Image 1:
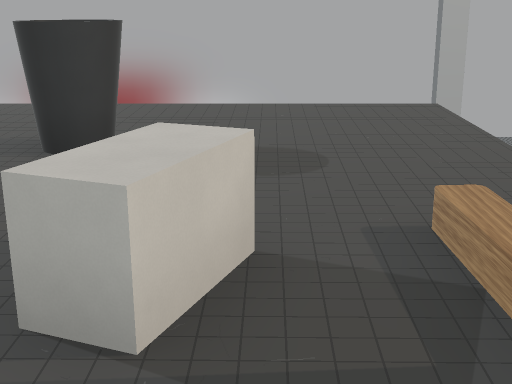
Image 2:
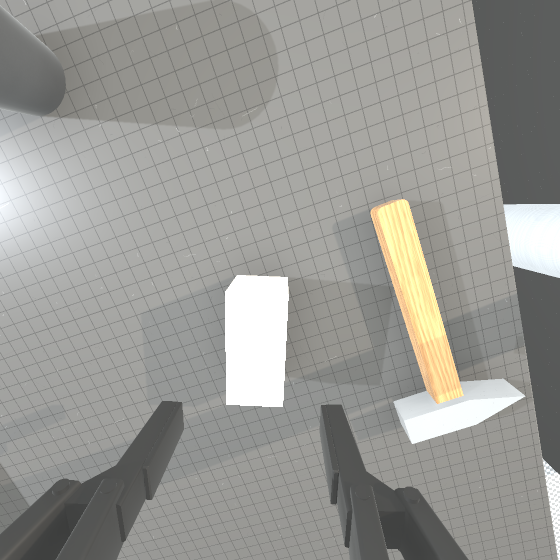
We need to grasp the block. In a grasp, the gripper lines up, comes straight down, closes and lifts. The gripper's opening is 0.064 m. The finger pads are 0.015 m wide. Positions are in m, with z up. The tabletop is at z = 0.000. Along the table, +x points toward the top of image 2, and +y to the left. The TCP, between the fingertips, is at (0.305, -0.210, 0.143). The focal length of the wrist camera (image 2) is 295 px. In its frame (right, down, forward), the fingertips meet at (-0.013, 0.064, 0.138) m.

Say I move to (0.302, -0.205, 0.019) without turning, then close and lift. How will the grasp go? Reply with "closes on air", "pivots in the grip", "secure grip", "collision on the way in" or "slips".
secure grip

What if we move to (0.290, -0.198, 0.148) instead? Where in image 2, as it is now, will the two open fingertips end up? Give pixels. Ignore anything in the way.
(157, 449) and (295, 452)

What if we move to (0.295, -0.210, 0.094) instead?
(210, 375) and (310, 377)

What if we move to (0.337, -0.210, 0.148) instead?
(174, 358) and (323, 361)

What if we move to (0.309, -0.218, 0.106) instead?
(218, 367) and (327, 369)
